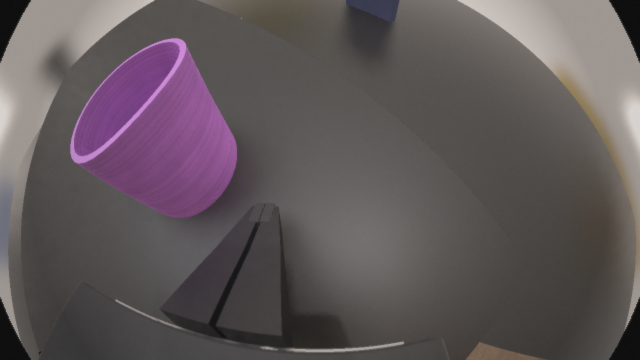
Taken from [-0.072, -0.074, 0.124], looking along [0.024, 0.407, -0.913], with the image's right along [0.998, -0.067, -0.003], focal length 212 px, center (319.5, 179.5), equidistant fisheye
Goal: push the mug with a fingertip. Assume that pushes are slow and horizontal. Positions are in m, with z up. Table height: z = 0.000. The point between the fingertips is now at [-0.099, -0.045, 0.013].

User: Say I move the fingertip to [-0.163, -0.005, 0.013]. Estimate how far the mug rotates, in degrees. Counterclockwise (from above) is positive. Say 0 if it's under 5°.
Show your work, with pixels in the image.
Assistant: The push goes from [268, 217] to [184, 162].
In the image, it goes mostly left.
The center of mass is at [160, 136]. Projected to the push's height, it's at [176, 152].
The push's line passes through the center of mass.
Pushing left, through the center of mass, slides it with almost no turn.
Answer: 0
